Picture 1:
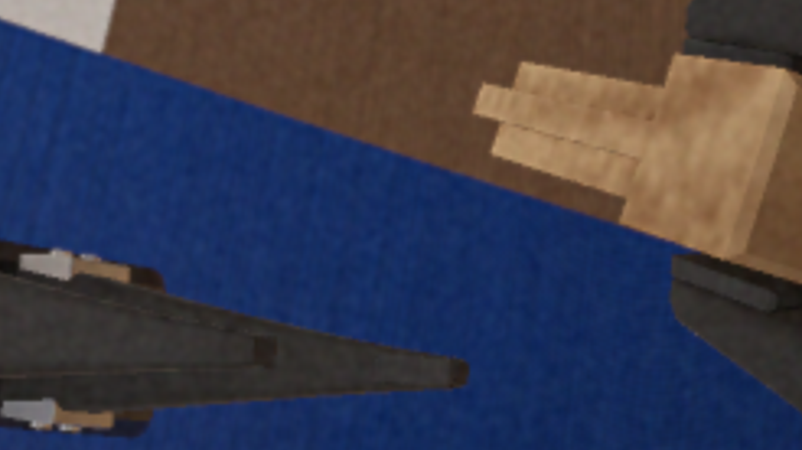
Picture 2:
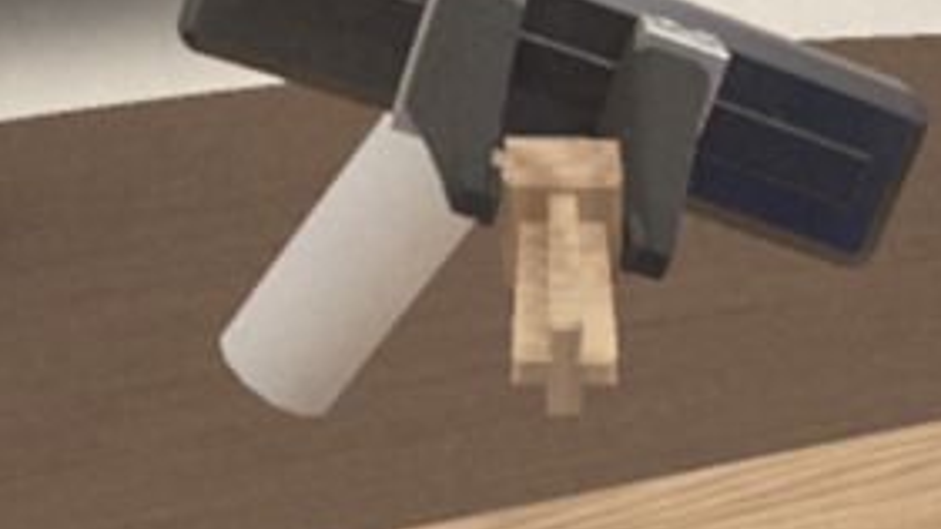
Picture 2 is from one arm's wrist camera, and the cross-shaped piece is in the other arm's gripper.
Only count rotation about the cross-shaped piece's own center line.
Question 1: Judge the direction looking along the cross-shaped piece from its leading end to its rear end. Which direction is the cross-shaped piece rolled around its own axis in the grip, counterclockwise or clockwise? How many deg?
counterclockwise, 18.8°
